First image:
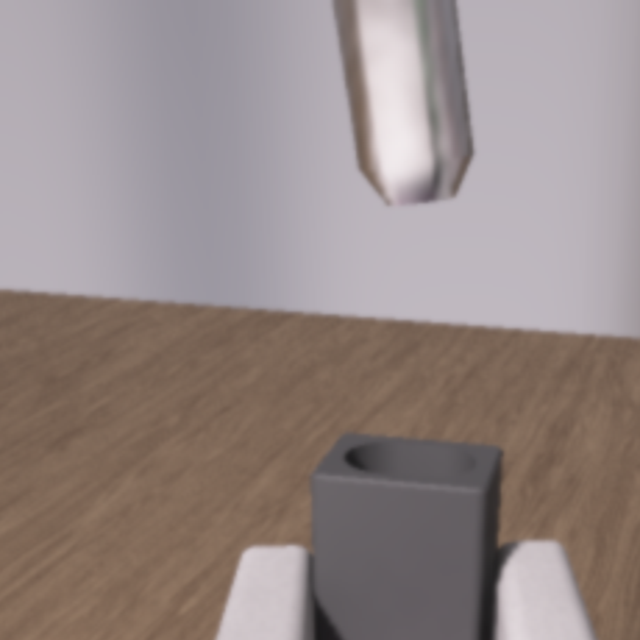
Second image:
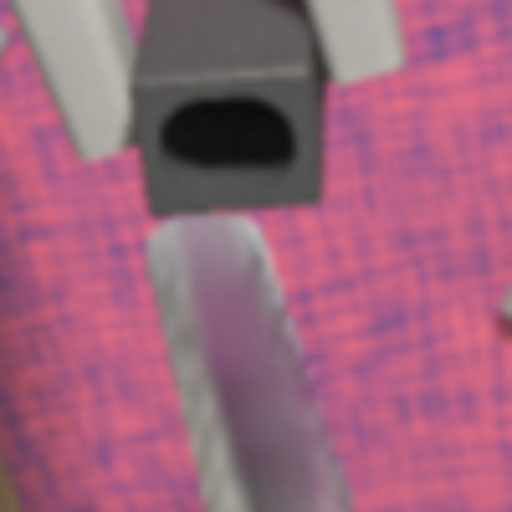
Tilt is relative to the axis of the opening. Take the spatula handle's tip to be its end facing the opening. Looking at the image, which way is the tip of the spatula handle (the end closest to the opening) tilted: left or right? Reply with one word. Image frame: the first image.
right
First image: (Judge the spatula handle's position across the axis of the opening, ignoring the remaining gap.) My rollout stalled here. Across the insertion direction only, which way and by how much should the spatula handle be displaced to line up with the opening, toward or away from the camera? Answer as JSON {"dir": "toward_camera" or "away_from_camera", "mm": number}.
{"dir": "away_from_camera", "mm": 2.2}
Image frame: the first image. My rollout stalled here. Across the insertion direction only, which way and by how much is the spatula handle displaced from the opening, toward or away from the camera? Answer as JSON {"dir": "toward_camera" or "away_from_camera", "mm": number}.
{"dir": "toward_camera", "mm": 2.2}
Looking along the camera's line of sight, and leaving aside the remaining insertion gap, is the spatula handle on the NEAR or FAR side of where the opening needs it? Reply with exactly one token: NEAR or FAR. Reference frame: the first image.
NEAR
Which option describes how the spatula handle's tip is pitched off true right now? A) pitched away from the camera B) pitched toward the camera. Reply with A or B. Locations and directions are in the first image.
B
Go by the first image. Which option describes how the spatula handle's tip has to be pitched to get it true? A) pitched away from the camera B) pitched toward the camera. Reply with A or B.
A
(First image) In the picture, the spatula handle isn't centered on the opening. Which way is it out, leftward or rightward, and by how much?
Rightward, 0.8 mm
